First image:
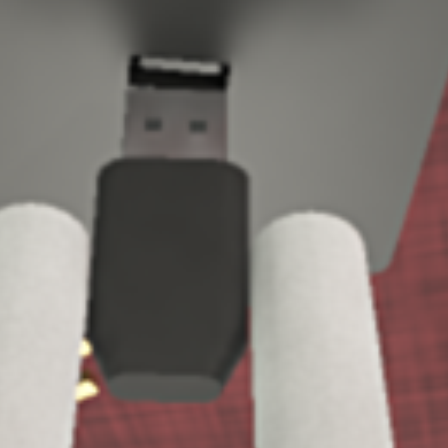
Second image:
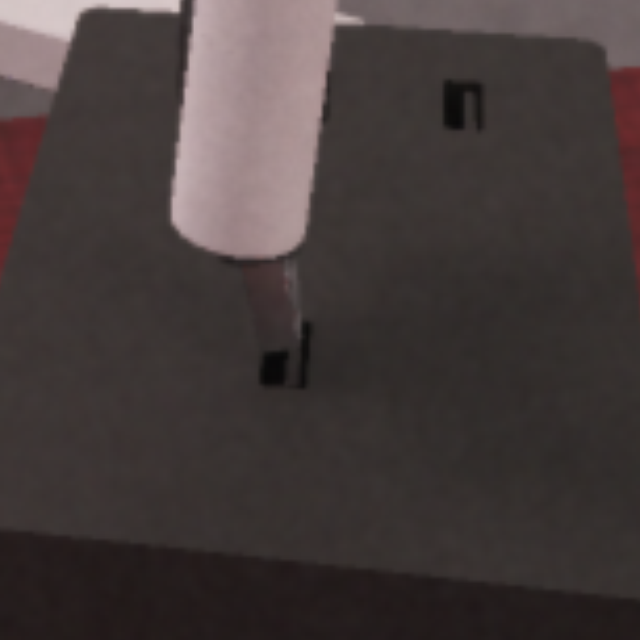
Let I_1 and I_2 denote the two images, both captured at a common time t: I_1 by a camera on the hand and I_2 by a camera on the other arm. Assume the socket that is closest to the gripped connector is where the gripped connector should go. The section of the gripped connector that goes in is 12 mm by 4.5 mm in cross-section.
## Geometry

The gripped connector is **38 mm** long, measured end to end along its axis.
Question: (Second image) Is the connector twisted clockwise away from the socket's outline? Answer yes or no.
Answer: No
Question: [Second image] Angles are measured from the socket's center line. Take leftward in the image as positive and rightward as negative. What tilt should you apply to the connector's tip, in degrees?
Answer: 11°
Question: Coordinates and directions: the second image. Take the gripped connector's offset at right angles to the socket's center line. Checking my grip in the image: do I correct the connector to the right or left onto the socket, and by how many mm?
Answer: Right, 1 mm
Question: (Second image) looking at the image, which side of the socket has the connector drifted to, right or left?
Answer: left
